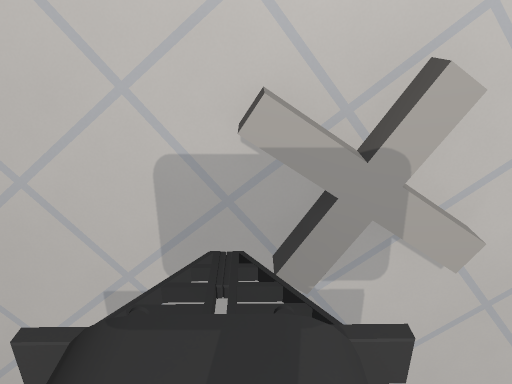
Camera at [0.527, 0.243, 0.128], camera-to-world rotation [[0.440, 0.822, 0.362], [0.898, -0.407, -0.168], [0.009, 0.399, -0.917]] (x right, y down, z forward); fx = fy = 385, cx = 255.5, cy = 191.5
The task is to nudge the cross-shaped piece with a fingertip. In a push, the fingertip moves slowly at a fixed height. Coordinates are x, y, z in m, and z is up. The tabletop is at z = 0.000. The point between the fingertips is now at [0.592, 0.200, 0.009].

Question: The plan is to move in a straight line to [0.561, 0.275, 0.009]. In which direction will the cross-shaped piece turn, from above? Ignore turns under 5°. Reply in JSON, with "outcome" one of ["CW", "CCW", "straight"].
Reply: {"outcome": "CW"}

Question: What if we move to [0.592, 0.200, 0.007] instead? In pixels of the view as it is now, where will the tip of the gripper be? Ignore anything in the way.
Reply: [226, 253]

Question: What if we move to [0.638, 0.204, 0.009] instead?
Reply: [287, 339]
